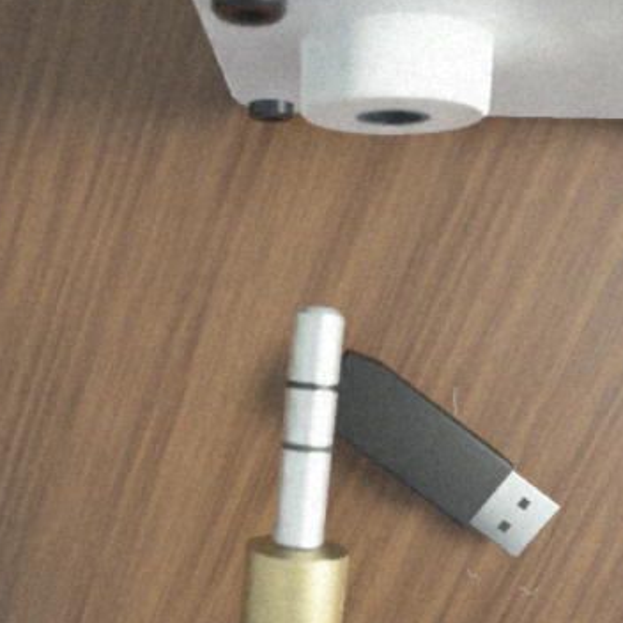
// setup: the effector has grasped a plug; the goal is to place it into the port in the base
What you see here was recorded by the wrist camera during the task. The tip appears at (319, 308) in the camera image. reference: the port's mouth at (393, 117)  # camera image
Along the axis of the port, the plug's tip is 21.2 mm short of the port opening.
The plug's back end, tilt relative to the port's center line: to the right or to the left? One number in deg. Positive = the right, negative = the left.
-4
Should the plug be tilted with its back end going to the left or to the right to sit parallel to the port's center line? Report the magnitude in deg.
4° right
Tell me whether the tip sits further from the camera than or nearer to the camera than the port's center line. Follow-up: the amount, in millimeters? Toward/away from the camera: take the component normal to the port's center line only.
3.2 mm further
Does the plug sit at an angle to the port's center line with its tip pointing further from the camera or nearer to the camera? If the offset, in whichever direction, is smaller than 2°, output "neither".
Further
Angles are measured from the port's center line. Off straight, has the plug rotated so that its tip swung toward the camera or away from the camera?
Away from the camera
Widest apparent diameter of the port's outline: 60 px
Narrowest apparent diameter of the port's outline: 13 px
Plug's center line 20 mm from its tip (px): (304, 469)
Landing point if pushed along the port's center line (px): (322, 122)
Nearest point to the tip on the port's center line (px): (385, 311)
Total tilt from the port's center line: 9°
